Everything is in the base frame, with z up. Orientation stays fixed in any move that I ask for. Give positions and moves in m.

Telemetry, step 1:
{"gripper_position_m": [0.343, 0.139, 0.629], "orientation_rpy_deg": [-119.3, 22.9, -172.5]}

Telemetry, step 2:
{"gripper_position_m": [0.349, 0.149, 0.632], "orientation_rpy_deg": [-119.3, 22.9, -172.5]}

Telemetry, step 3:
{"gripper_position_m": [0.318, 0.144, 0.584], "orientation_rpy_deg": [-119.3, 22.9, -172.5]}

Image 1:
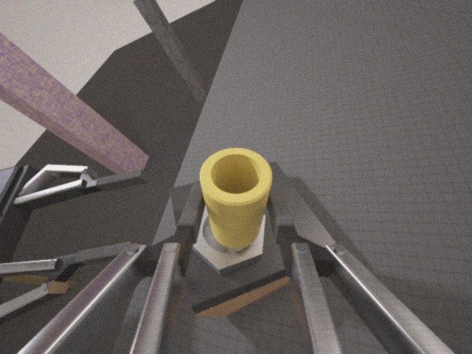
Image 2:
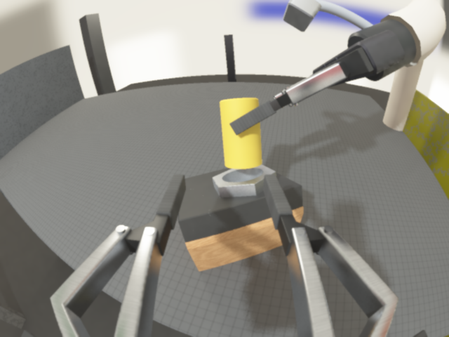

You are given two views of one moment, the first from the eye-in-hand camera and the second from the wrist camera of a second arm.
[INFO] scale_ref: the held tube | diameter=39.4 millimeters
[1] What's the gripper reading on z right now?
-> 0.584 m
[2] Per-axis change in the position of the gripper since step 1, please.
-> [-0.025, 0.005, -0.045]
